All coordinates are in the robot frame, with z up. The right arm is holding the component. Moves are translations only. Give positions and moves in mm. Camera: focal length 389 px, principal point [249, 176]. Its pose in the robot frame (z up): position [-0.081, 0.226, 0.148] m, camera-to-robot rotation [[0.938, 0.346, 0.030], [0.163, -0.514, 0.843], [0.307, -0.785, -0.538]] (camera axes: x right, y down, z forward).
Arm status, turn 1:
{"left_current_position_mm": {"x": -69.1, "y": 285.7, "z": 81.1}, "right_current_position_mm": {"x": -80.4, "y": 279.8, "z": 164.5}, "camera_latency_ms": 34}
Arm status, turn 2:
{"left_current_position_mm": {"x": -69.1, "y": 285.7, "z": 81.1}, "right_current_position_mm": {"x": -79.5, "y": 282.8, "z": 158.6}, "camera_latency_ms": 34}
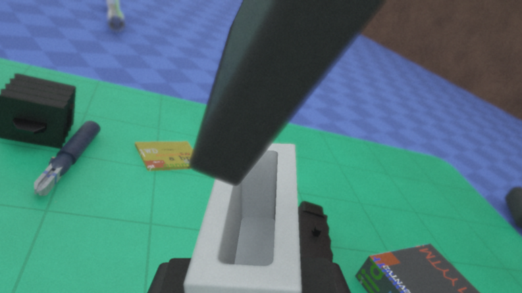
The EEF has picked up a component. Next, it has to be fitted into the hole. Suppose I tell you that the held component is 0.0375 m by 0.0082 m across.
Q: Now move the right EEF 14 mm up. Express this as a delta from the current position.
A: {"x": 0.0, "y": 0.0, "z": 14.0}
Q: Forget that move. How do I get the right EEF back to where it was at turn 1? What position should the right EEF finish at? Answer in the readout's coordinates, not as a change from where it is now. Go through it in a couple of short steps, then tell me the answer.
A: Now at {"x": -79.5, "y": 282.8, "z": 158.6}
Move by {"x": -0.9, "y": -3.0, "z": 5.9}
x: -79.5 - 0.9 = -80.4
y: 282.8 - 3.0 = 279.8
z: 158.6 + 5.9 = 164.5
Final answer: {"x": -80.4, "y": 279.8, "z": 164.5}
